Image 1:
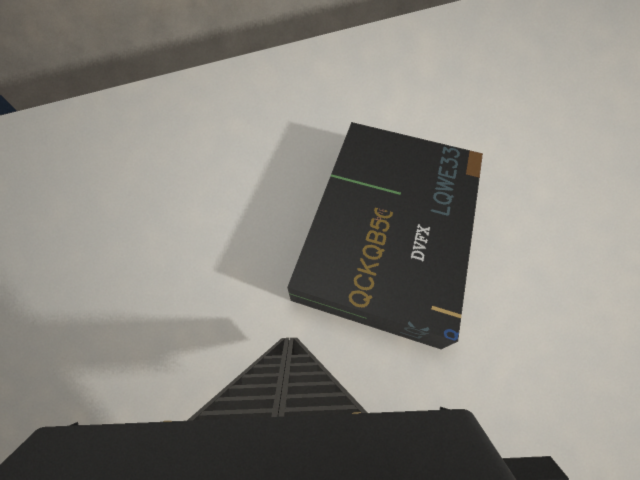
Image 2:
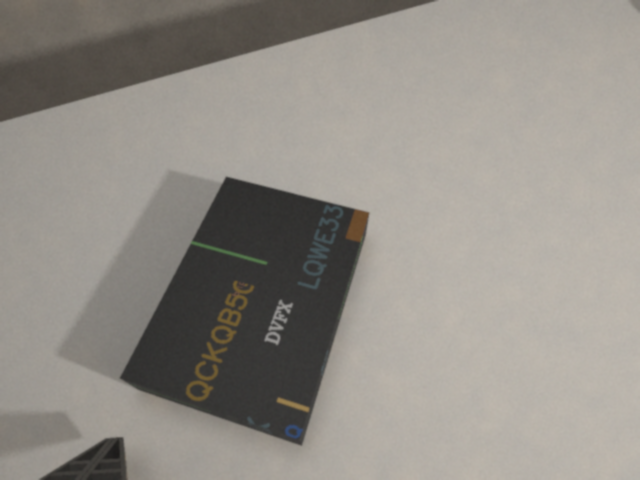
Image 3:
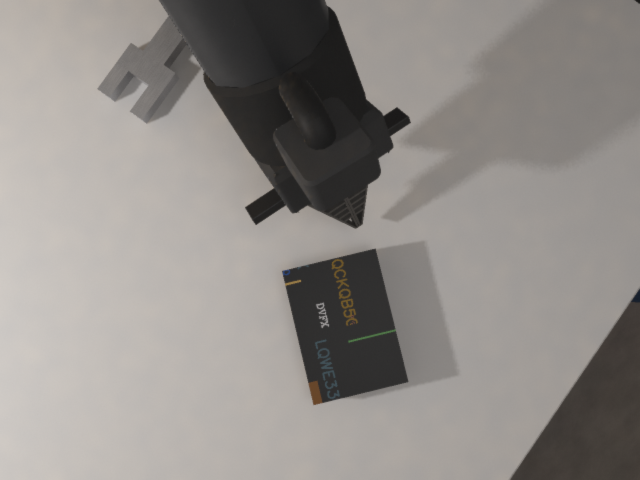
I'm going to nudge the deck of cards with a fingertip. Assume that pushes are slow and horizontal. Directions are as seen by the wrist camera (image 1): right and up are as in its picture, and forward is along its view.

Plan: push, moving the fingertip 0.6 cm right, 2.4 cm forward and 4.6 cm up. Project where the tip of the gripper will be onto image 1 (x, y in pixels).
(308, 227)

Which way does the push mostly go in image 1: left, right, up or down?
up

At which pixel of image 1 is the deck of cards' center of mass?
(391, 223)

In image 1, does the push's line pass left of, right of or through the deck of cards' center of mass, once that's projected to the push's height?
Left of it

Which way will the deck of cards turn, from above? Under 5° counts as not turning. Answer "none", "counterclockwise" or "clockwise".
clockwise

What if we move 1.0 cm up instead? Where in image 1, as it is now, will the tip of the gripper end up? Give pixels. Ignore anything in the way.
(289, 320)

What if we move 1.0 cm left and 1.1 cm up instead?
(264, 316)

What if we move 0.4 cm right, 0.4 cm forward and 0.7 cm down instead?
(301, 359)
